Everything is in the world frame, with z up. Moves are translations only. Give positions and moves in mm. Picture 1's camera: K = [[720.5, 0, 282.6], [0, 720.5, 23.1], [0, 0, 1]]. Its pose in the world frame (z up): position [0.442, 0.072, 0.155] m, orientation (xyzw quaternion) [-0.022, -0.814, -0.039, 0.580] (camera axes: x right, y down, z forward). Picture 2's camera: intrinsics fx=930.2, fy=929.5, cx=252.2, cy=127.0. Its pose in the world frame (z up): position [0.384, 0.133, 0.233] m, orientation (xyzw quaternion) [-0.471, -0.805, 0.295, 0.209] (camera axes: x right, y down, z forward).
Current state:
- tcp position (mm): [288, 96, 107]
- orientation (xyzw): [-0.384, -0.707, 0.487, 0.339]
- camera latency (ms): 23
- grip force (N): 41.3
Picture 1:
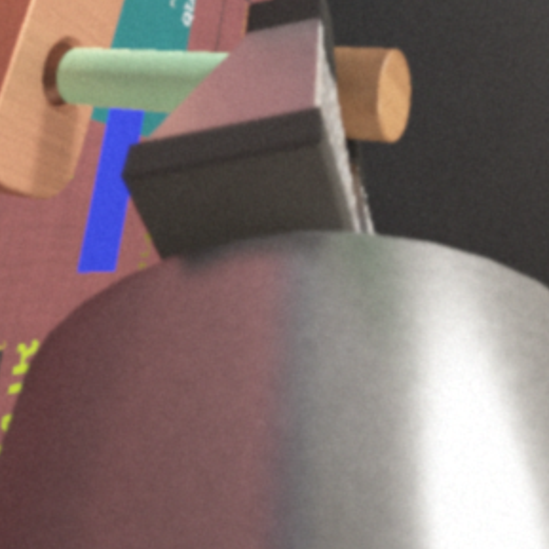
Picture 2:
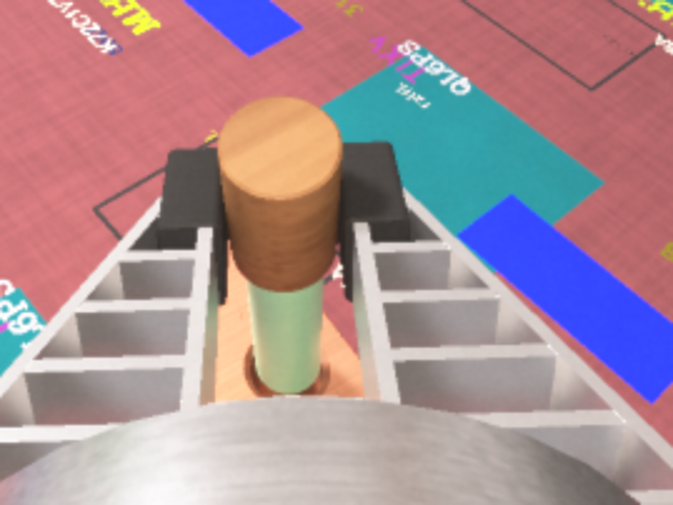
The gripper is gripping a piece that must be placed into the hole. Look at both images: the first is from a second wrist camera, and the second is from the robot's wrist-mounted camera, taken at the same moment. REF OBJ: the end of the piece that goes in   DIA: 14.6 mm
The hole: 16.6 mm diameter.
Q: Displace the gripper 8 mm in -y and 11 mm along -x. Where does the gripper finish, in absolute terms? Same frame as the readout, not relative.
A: [277, 88, 107]

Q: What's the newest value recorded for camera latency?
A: 23 ms
